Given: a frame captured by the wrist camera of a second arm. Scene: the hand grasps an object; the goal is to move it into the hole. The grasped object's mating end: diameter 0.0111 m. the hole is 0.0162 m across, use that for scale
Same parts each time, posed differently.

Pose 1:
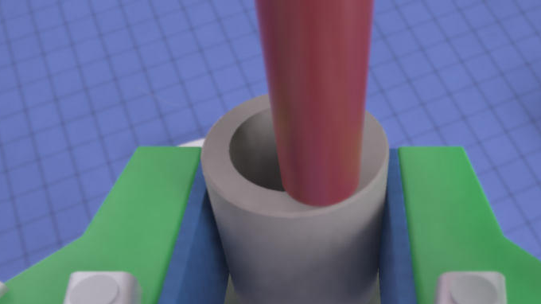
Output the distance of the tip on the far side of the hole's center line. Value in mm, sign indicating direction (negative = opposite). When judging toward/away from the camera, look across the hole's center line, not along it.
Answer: -6.2
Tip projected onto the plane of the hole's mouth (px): (320, 178)

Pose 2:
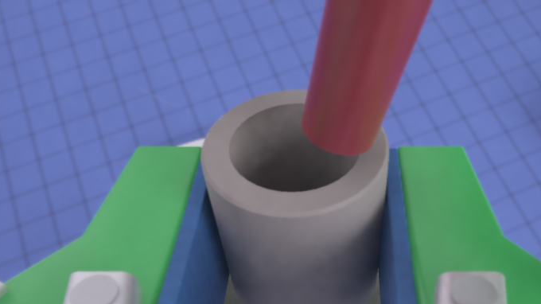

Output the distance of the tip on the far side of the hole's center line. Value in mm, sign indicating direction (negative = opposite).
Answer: -1.4
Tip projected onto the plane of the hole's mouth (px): (338, 150)

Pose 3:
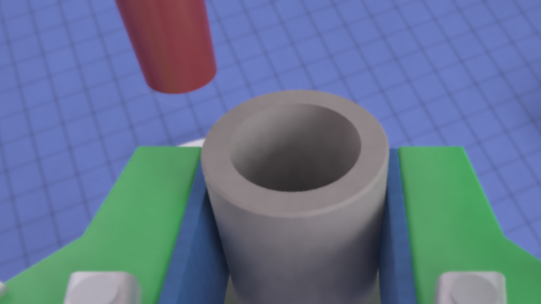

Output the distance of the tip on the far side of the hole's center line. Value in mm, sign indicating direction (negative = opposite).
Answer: +10.1
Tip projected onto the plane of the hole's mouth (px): (190, 107)

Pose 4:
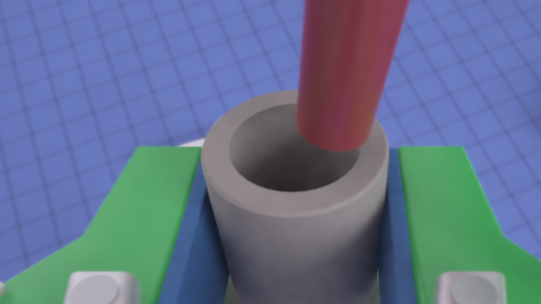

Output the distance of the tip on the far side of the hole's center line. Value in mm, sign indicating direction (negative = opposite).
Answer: -0.8
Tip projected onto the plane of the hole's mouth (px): (333, 147)
